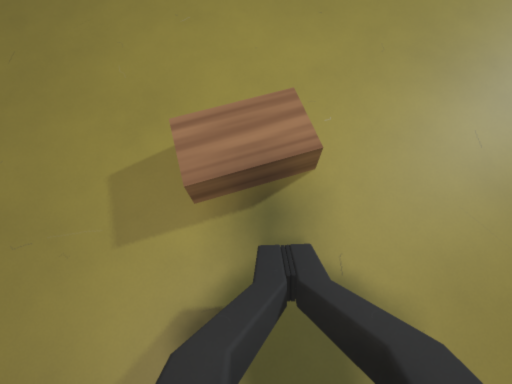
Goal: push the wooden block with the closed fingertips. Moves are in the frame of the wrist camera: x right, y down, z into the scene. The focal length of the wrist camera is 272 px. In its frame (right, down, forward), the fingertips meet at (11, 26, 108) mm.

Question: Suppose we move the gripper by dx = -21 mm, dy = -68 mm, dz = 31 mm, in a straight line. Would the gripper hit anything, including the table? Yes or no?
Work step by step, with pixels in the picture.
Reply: Path of the gripper's tip: (284, 256) to (236, 108)
Height above the table: 16 mm to 16 mm
After 34 mm, a finger hits the wooden block at (237, 171).
Answer: Yes
